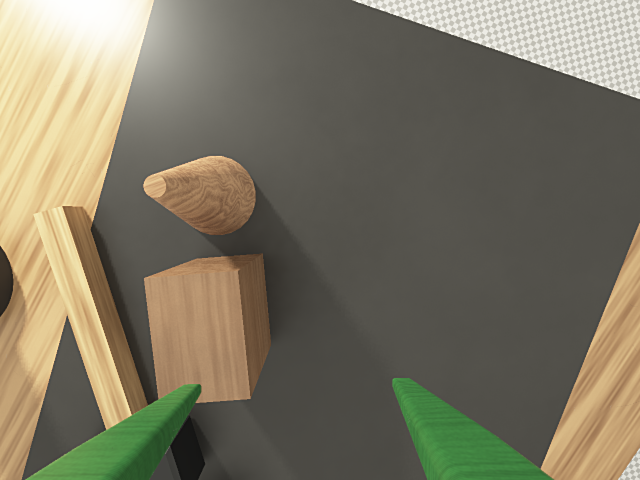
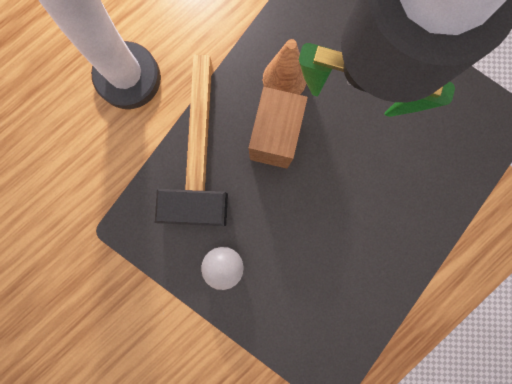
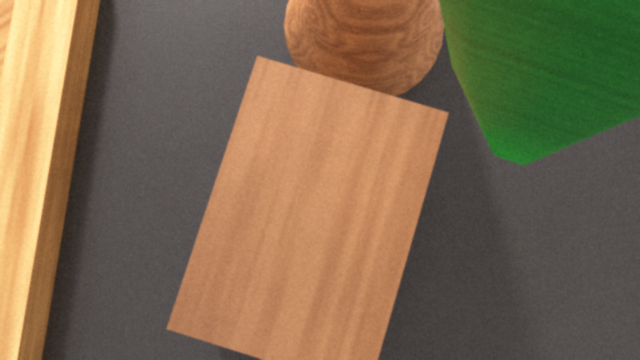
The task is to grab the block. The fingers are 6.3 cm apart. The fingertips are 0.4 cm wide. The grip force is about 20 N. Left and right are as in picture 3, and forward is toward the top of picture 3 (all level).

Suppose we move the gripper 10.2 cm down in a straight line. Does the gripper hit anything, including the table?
Yes.
